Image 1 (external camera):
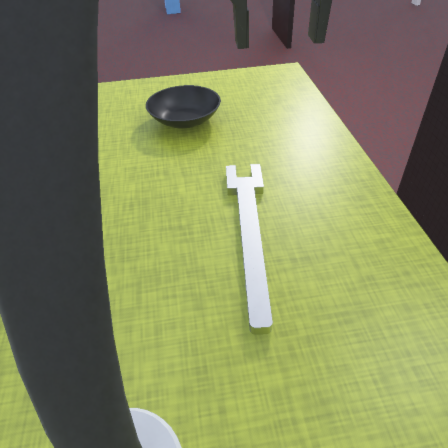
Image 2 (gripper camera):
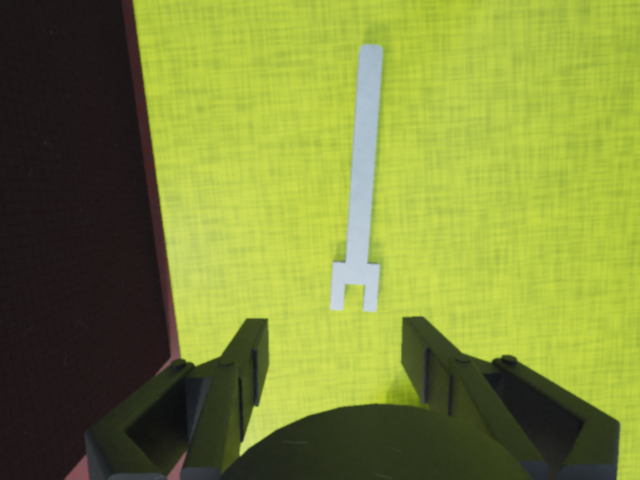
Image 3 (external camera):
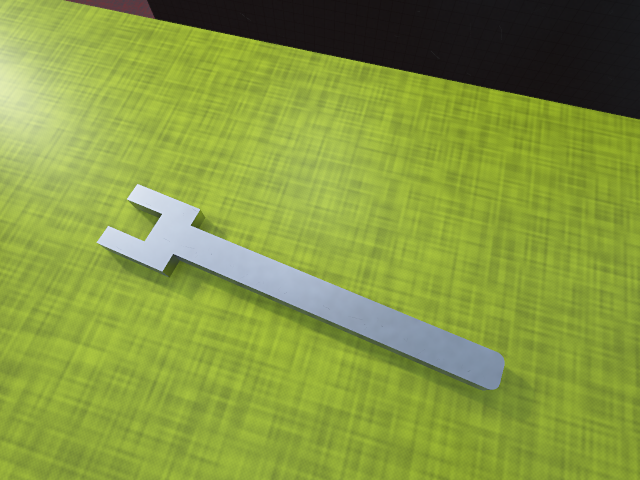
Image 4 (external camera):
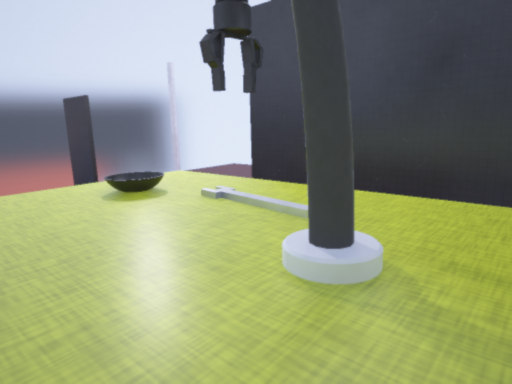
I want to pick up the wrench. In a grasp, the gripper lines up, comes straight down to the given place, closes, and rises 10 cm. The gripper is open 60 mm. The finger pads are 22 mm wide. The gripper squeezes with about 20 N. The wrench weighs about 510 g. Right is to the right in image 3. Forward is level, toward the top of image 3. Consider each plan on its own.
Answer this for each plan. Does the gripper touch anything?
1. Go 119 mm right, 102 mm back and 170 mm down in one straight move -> No.
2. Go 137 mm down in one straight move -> No.
